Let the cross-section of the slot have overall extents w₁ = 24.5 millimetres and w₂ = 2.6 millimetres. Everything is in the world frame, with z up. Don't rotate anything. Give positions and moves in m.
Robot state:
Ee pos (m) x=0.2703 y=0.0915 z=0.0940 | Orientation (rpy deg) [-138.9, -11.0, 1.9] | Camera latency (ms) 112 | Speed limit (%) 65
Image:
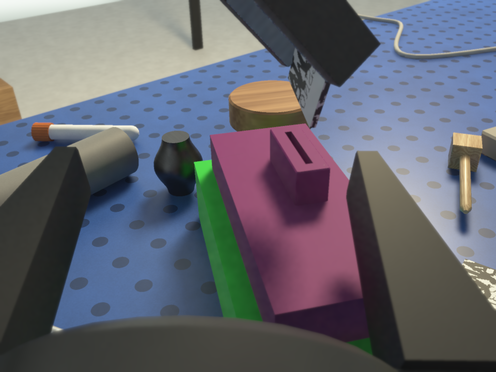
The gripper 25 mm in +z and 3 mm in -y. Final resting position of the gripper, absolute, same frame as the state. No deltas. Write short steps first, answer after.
Now at x=0.2703 y=0.0915 z=0.0940
Move by x=0.0000 y=-0.0030 z=0.0250
x: 0.2703 + 0.0000 = 0.2703
y: 0.0915 - 0.0030 = 0.0885
z: 0.0940 + 0.0250 = 0.1190
Answer: x=0.2703 y=0.0885 z=0.1190
